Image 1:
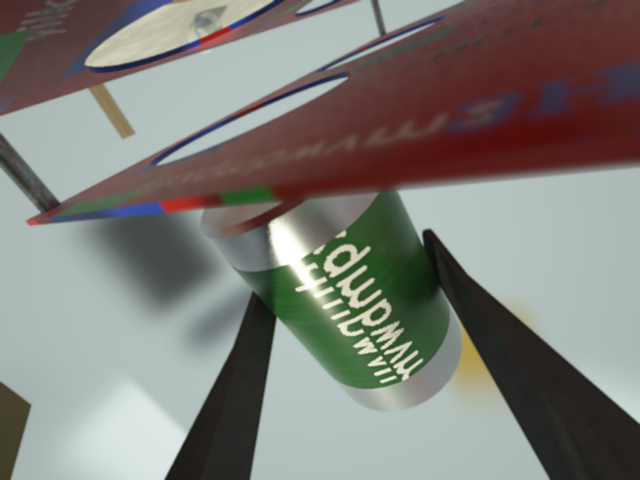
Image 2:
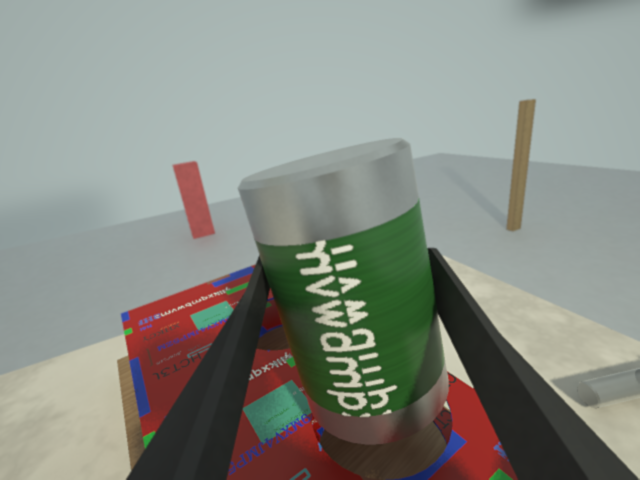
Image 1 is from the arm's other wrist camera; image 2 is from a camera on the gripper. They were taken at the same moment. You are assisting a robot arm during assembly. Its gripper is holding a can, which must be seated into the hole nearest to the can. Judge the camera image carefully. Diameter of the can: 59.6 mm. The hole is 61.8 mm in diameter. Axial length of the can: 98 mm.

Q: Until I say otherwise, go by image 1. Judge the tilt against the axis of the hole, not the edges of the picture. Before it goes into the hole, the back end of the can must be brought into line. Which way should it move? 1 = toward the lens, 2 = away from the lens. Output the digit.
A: 1

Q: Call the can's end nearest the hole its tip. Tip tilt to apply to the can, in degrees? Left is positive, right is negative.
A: -8°

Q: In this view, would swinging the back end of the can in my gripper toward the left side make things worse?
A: No

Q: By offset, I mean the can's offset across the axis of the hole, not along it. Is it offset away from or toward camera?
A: Toward

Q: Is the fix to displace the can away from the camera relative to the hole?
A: Yes

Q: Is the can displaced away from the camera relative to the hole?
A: No
